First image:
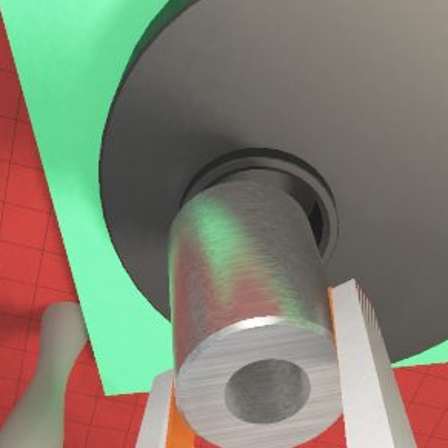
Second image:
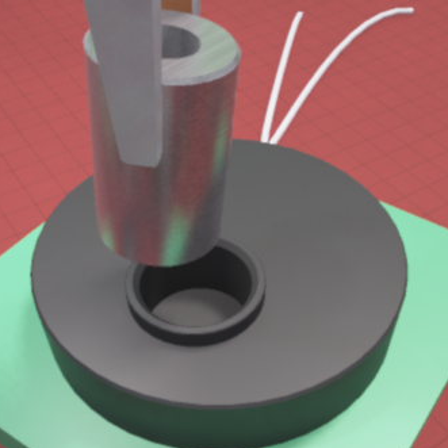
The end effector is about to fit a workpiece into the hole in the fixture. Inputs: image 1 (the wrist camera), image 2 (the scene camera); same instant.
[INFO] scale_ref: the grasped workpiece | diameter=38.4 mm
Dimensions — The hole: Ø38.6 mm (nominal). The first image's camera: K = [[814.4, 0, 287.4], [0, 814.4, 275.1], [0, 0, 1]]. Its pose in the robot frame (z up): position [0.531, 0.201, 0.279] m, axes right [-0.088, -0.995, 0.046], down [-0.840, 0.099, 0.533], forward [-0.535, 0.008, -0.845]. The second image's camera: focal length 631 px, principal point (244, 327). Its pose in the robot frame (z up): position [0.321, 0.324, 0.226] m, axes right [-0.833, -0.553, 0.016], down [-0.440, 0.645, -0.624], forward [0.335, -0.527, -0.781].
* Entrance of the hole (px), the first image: (258, 232)
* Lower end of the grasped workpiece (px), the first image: (240, 244)
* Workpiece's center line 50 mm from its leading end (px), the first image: (263, 369)
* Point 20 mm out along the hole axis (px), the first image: (259, 267)
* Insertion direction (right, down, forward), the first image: [-0.05, -0.53, 0.84]
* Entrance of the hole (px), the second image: (195, 278)
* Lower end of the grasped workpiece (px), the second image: (159, 223)
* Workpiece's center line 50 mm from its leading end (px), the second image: (163, 69)
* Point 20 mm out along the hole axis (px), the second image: (192, 234)
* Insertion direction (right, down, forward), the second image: [-0.02, 0.62, 0.78]
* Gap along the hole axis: 22.9 mm
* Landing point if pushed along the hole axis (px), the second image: (165, 274)
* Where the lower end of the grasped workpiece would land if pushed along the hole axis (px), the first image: (240, 205)

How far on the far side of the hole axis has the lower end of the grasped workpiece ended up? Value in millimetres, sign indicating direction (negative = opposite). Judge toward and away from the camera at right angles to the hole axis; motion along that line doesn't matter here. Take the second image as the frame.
3.1

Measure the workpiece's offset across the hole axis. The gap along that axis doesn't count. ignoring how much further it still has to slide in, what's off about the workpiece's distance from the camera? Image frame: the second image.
it's too far

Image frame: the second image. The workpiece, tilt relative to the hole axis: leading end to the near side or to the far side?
Near side

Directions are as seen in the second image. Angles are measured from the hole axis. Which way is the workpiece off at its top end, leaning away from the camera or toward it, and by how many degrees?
Away from the camera, 2°

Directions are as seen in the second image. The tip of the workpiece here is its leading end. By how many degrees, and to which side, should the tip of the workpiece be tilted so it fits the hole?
6° to the right

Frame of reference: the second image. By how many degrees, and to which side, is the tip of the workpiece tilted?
6° to the left

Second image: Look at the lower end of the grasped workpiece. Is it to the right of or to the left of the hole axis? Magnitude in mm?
Left, 9.9 mm
